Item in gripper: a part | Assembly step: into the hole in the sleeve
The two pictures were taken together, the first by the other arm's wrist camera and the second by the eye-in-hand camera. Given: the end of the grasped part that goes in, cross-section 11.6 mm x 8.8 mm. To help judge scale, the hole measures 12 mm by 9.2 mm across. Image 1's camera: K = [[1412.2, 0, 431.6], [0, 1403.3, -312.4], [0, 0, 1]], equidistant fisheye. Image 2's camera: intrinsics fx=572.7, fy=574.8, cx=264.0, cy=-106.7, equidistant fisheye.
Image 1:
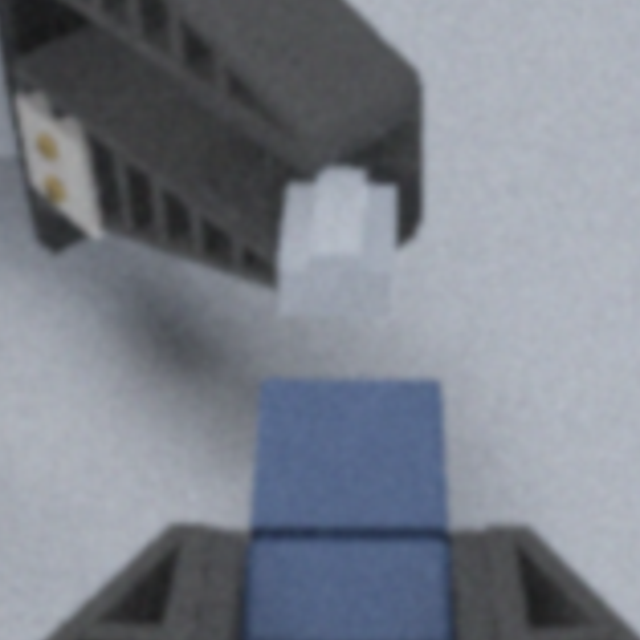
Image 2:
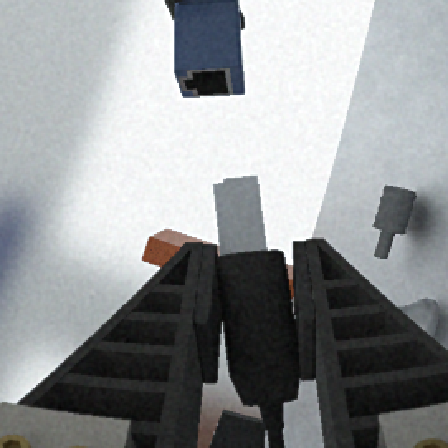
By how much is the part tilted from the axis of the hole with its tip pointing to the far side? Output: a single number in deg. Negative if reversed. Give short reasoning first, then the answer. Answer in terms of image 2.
If it were straight, the part would be seen about 75° from end-on
It's seen about 76° from end-on
Its tail end leans 76 - 75 = 1° to the far side, so its tip points to the near side
=> -1
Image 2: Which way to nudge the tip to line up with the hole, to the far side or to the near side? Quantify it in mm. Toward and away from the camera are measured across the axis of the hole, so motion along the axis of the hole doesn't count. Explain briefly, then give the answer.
Image 2: tip at (241, 183), hole at (210, 83)
Image 1: tip at (336, 294), hole at (353, 432)
Let g be the gap along the axis, d the offset away from image 2's camera, and s the offset to the right in image 2
s ≈ 5.3 mm
In image 2 it looks 20.4 mm out along the axis: 0.91 g + 0.42 d - 0.01 s = 20.4
In image 1 it looks -1.9 mm across the axis (right is positive): 1.0 d + 0.09 s = -1.9
Solving: g = 23.6 mm, d = -2.4 mm
=> far side, 2.4 mm
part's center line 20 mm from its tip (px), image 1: (344, 180)
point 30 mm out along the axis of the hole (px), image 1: (356, 215)
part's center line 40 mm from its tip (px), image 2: (267, 381)
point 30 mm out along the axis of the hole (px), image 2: (216, 216)
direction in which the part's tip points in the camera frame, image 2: [-0.13, -0.73, 0.67]
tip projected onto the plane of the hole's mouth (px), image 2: (235, 77)
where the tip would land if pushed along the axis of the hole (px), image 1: (330, 470)
